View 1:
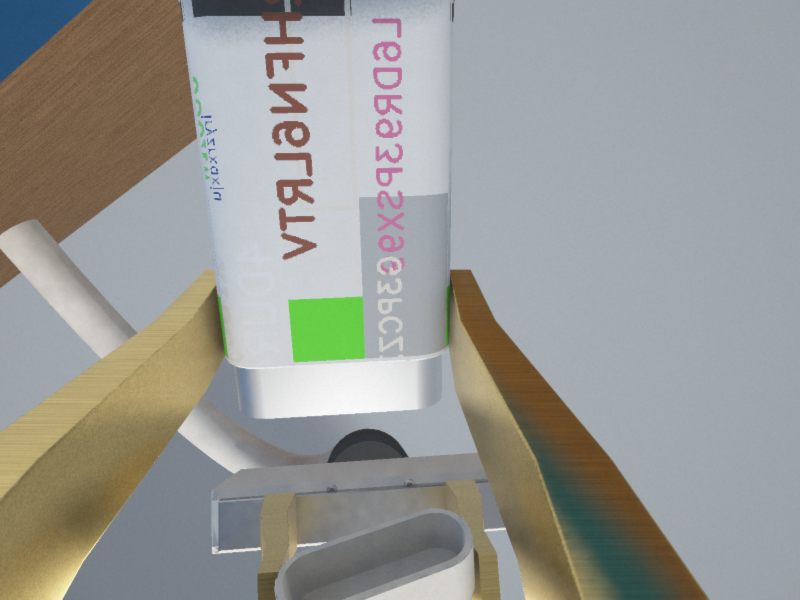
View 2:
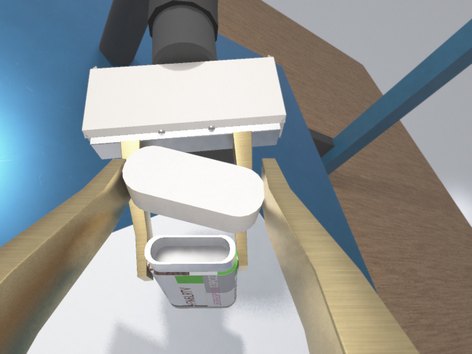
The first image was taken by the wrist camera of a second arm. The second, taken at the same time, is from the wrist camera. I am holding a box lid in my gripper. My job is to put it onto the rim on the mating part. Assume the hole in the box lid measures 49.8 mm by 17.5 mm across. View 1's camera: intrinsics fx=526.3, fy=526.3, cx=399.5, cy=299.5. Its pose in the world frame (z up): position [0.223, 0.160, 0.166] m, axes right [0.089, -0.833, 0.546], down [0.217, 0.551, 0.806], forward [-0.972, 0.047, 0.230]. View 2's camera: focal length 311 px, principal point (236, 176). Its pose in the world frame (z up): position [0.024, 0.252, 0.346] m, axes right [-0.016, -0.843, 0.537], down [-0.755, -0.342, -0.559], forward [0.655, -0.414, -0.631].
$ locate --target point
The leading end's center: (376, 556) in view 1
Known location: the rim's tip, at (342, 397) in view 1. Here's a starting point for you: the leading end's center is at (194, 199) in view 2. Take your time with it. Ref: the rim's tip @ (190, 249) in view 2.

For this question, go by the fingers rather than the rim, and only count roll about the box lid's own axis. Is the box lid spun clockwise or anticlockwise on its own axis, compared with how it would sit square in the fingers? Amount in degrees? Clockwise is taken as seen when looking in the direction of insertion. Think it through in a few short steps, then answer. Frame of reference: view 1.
Across its leading end, its midline runs from (275, 592) to (467, 524)
Square in the fingers, that would run from (275, 571) to (475, 542)
So it's rolled about 14° clockwise
Answer: clockwise, 14 deg
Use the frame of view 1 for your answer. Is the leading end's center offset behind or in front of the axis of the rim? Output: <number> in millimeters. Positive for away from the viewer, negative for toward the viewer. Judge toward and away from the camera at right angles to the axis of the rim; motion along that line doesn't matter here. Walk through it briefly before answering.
View 1: leading end at (376, 556), rim at (342, 397)
View 2: leading end at (194, 199), rim at (190, 249)
Let g be the gap along the axis, d the offset away from view 1's camera, and s the offset to the right in view 1
s ≈ 6.7 mm
In view 1 it looks 42.4 mm out along the axis: 0.88 g - 0.47 d + 0.01 s = 42.4
In view 2 it looks 18.9 mm out along the axis: 0.4 g - 0.87 d - 0.29 s = 18.9
Solving: g = 46.8 mm, d = -2.4 mm
Answer: -2.4
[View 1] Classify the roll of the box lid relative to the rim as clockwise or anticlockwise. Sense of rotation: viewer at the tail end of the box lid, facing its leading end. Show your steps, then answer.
Across its leading end, its midline runs from (275, 592) to (467, 524)
Matched to the rim, that would run from (275, 572) to (475, 542)
So it's rolled about 14° clockwise
Answer: clockwise
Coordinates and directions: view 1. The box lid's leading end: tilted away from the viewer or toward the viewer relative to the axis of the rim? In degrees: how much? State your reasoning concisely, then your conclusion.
Leading end at (376, 556)
10 mm back along its center line: (380, 584)
If it were straight, that would be at (377, 586)
The difference has a component of 1.7 px away from the viewer
At about 3.02 px/mm, that's 1.7 / 3.02 = 0.6 mm
Its tail end leans asin(0.6 / 10) = 3° that way, so its leading end points toward the viewer
Answer: toward, 3 deg
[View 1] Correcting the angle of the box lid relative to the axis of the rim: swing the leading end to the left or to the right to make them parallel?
right
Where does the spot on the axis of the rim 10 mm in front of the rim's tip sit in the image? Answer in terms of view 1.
(344, 433)
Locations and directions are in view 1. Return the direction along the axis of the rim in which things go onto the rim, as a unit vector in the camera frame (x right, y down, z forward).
[-0.02, -0.95, -0.31]
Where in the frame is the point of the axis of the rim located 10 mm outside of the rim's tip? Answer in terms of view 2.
(188, 241)
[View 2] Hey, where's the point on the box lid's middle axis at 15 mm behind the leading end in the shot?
(194, 180)
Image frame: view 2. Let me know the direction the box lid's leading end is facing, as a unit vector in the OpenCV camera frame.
[-0.09, 0.53, 0.84]
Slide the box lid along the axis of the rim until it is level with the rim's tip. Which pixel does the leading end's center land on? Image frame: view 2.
(203, 244)
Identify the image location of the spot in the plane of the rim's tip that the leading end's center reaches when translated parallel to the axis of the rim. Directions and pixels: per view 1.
(370, 400)
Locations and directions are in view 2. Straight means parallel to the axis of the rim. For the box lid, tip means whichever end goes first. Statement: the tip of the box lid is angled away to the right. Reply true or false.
false
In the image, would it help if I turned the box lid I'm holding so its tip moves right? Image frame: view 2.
Yes
